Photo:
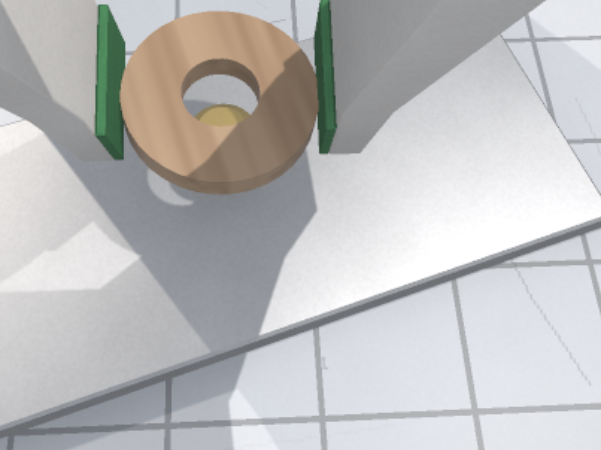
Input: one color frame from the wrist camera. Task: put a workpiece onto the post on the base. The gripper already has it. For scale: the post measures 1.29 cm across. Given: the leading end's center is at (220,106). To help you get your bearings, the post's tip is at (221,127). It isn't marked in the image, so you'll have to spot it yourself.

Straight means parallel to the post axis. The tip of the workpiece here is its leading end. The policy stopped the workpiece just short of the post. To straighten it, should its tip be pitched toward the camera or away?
Its tip should be pitched toward the camera.
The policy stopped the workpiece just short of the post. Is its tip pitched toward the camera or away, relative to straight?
Its tip is pitched away from the camera.
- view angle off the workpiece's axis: 30°
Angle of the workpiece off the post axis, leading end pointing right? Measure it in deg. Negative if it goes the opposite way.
-4
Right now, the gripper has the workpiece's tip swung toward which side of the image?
Left
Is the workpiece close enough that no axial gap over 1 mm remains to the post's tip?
no
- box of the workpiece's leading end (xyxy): [123, 28, 315, 194]
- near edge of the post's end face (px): (223,148)
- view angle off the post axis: 31°
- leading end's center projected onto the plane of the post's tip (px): (221,127)
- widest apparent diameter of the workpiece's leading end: 192 px
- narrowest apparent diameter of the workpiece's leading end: 166 px
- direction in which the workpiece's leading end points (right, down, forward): [-0.08, 0.49, 0.87]
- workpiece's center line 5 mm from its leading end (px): (220,92)
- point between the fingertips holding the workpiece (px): (220,97)
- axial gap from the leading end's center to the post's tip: 6.9 mm
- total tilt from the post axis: 5°
